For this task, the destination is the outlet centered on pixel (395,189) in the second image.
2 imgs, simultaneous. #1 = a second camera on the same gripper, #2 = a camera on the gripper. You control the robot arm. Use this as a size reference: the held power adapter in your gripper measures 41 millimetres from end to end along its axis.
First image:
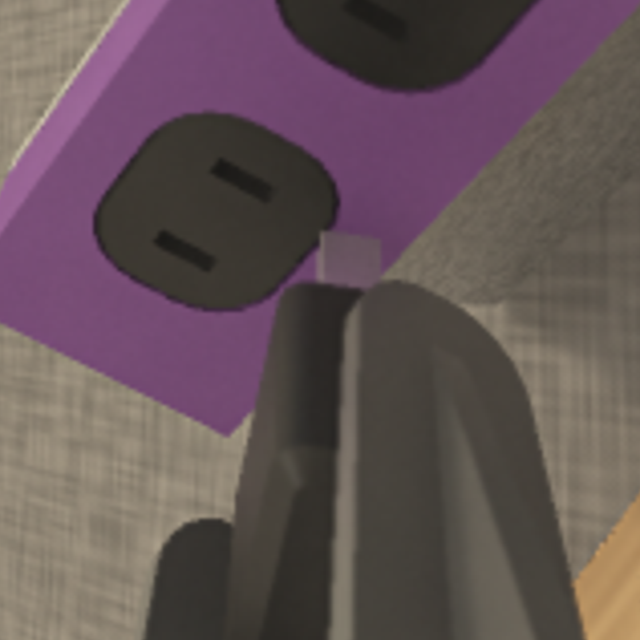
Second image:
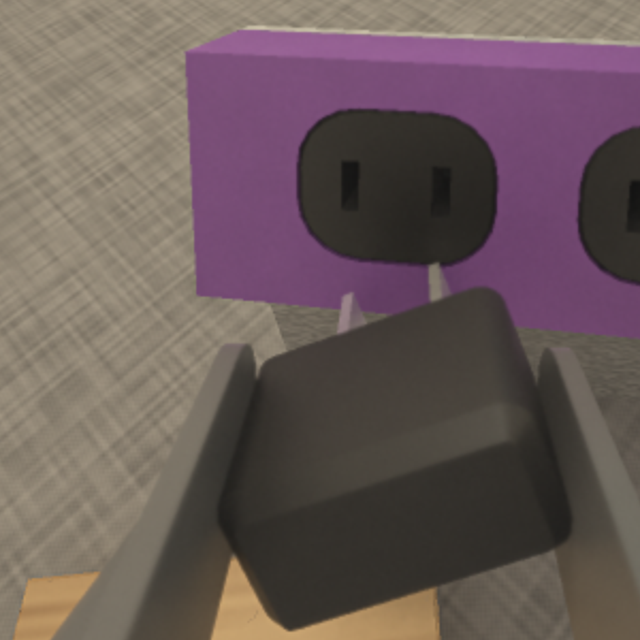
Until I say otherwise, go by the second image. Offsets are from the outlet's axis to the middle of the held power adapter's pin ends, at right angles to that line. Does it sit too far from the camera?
Yes.
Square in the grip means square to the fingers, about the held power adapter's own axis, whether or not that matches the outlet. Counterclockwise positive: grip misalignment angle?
+21.9°
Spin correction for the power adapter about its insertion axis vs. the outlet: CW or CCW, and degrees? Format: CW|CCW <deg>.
CW 21.9
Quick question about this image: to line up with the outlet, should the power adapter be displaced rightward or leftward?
It should be displaced leftward.
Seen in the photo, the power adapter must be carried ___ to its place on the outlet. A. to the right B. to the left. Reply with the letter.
B
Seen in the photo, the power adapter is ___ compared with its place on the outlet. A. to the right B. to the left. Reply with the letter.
A
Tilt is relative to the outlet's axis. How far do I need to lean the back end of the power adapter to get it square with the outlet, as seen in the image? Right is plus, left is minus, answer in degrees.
-8.8°
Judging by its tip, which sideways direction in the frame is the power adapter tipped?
Left
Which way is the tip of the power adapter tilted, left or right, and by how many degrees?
Left, 8.8 degrees
